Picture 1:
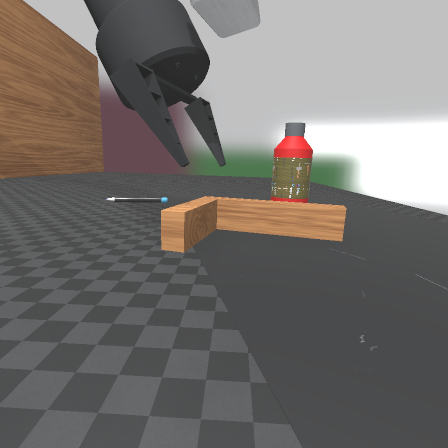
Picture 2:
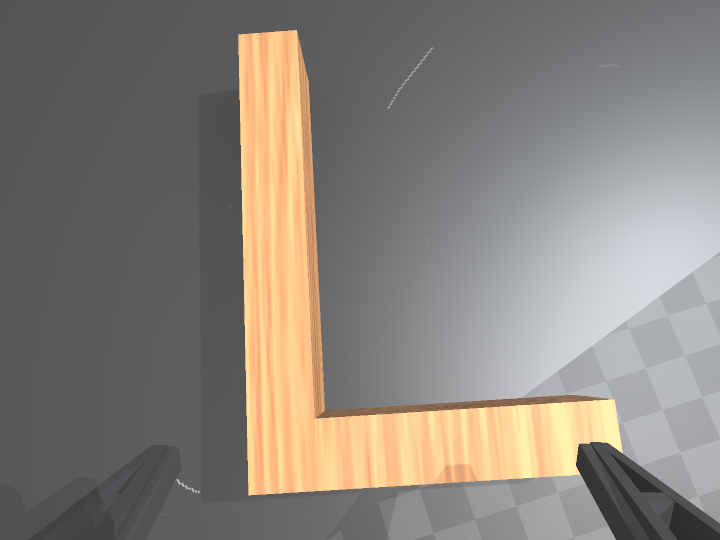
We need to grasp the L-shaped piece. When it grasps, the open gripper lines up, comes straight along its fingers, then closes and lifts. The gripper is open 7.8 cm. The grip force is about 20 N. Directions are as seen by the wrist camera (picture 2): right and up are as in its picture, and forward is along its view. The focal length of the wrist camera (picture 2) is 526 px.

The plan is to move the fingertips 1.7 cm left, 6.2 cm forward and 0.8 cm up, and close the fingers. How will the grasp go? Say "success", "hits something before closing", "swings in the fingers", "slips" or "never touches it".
hits something before closing

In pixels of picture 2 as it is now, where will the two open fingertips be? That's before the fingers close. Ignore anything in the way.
(194, 362) and (441, 359)

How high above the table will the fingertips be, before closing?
0.1 cm
